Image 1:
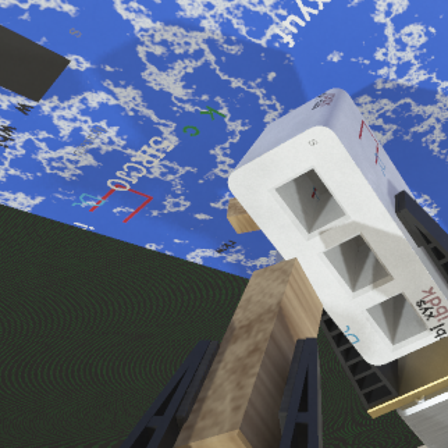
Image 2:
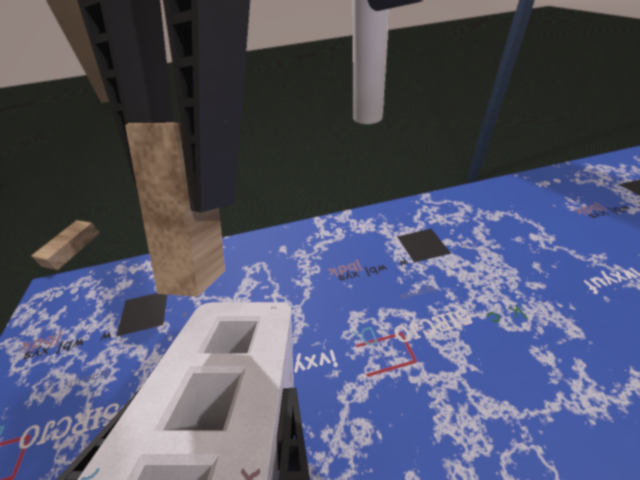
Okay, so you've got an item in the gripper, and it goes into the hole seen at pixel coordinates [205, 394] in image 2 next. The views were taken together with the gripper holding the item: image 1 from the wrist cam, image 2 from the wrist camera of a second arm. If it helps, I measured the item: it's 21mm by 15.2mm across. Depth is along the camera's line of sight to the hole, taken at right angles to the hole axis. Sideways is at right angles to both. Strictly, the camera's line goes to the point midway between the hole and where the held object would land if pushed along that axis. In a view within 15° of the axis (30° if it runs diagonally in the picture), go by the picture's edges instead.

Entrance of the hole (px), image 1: [355, 267]
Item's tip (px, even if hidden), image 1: [289, 287]
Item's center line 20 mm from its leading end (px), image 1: [273, 337]
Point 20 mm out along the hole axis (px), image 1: [351, 303]
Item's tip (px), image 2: [194, 282]
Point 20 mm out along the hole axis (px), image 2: [198, 343]
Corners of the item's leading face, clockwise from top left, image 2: [160, 294], [190, 270], [223, 272], [197, 296]
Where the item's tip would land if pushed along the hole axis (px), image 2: [203, 349]
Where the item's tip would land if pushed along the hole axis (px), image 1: [306, 234]
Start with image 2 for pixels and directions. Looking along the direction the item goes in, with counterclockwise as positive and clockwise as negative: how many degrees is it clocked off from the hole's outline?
-9°
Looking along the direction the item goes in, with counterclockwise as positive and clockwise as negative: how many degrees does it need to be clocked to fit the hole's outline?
9°
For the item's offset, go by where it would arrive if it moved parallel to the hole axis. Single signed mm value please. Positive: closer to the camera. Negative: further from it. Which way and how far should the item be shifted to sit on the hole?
24.6
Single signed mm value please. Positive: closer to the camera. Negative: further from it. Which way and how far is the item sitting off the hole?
-24.6
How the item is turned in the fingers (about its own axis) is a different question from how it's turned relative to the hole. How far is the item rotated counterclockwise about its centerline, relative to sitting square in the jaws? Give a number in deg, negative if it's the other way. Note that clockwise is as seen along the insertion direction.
+20
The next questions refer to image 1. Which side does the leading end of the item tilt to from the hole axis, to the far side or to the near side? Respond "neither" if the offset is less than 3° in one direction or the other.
neither
